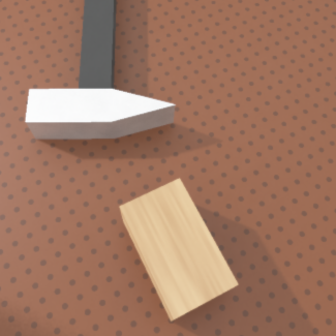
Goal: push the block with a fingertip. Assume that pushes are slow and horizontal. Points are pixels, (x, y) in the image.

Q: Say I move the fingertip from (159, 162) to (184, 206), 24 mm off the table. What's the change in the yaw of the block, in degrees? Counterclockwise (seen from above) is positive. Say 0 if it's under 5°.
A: -17
